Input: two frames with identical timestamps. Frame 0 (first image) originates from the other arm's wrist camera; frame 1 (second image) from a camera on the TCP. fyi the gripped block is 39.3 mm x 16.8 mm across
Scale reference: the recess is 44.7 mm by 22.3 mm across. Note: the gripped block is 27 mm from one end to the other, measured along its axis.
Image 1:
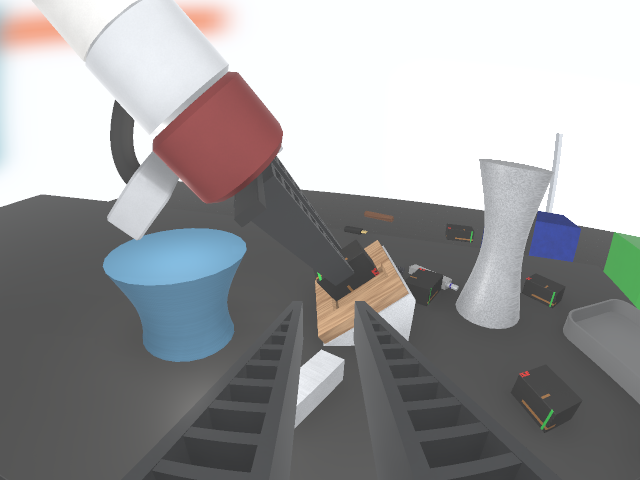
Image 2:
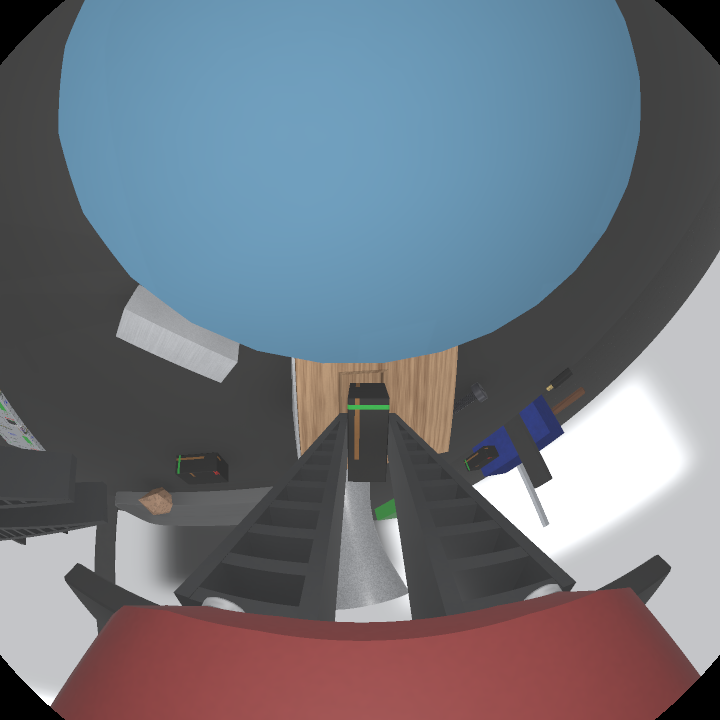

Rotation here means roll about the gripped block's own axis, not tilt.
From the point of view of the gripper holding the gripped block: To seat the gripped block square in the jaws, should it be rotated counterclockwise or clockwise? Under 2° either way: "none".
none
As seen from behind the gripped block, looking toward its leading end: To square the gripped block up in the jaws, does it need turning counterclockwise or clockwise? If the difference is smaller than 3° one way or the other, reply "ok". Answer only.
ok
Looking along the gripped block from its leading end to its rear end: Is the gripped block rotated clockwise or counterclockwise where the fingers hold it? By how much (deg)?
counterclockwise, 1°
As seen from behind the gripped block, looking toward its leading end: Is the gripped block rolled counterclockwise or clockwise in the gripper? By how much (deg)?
clockwise, 1°
